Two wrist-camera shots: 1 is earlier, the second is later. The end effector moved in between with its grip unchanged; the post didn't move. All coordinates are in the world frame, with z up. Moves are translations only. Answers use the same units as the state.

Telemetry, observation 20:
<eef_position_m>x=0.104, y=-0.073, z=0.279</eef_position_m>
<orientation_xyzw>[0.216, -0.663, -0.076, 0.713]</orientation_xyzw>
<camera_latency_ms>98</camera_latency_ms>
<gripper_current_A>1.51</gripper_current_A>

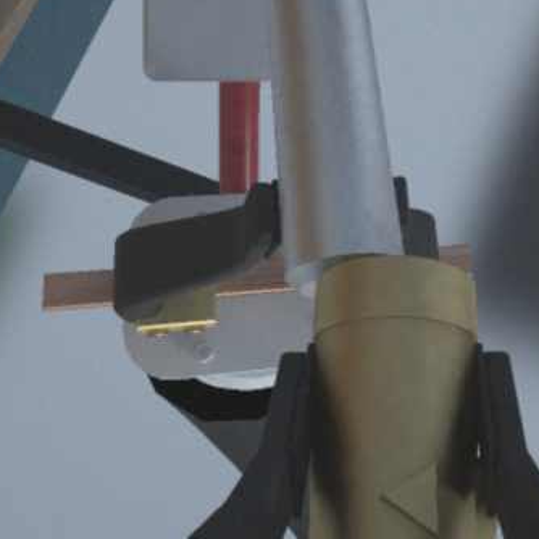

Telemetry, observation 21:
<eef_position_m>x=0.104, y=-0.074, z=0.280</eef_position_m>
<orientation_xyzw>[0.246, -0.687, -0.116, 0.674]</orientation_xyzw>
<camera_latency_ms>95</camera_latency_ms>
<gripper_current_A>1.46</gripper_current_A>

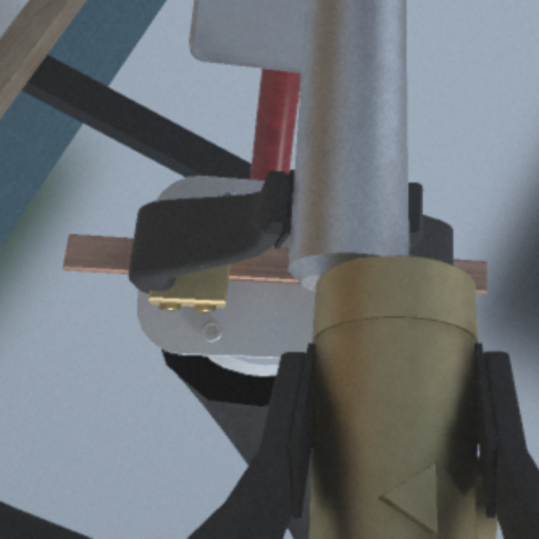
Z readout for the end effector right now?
0.280
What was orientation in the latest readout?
[0.246, -0.687, -0.116, 0.674]
